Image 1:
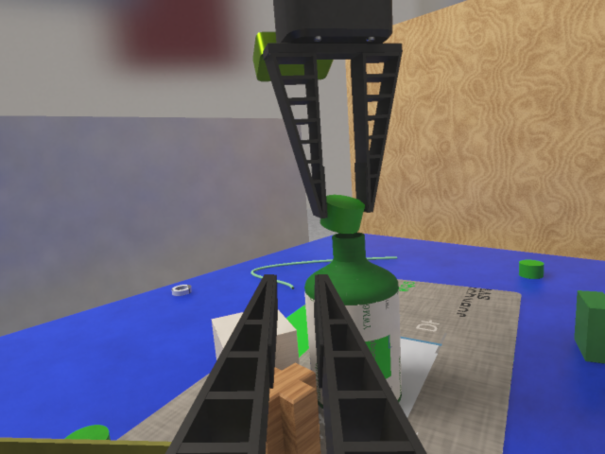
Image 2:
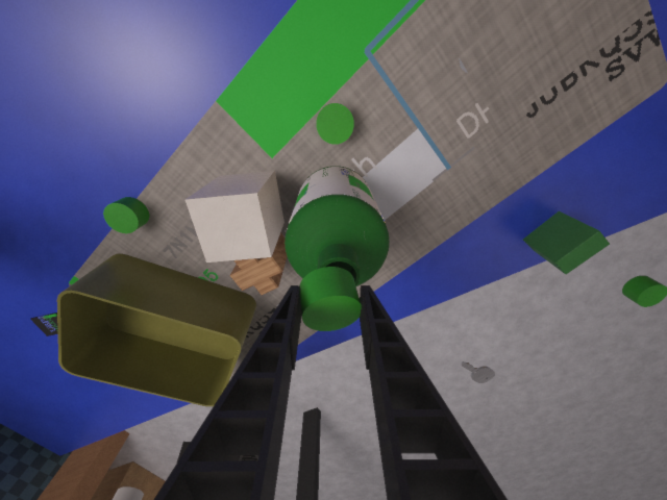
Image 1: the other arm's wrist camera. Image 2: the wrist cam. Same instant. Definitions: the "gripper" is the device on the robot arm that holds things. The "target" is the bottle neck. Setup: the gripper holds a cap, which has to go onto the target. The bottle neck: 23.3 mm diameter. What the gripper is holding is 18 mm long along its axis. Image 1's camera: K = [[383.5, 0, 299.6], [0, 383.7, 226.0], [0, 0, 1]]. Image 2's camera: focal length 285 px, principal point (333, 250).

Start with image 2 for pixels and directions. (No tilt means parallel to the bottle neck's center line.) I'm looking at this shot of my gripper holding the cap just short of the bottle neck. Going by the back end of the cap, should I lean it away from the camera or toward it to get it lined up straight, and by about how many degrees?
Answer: Toward the camera, 15.5°

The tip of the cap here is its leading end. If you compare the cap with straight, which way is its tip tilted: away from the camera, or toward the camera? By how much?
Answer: Toward the camera, 15.5 degrees

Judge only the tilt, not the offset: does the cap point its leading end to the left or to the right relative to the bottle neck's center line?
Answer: Left

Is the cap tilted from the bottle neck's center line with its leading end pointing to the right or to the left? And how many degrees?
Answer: 8.5° left

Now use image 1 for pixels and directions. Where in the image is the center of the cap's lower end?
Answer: (339, 225)

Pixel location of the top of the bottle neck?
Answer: (348, 235)

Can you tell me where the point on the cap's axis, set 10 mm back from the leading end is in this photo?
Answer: (342, 212)

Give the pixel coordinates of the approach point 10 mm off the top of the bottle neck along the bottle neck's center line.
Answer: (347, 221)

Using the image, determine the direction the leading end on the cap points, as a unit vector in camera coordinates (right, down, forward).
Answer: [-0.15, 0.91, 0.39]

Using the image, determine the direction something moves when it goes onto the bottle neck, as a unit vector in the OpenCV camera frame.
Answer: [0.08, 0.98, 0.19]

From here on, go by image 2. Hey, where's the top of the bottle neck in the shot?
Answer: (338, 276)

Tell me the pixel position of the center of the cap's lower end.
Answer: (326, 285)

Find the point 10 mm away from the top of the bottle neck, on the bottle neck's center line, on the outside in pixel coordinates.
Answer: (339, 287)

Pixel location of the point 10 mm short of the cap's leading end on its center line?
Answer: (329, 301)

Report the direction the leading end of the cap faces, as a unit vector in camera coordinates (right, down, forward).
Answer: [-0.16, -0.68, 0.72]

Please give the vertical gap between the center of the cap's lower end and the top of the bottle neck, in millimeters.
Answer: 8

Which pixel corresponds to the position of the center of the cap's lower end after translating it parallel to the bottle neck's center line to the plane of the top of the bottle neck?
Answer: (327, 277)

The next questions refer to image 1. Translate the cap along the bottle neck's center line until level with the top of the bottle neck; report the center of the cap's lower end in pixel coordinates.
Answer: (340, 236)

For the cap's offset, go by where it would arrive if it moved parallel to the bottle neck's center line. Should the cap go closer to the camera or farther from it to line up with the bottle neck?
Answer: Farther
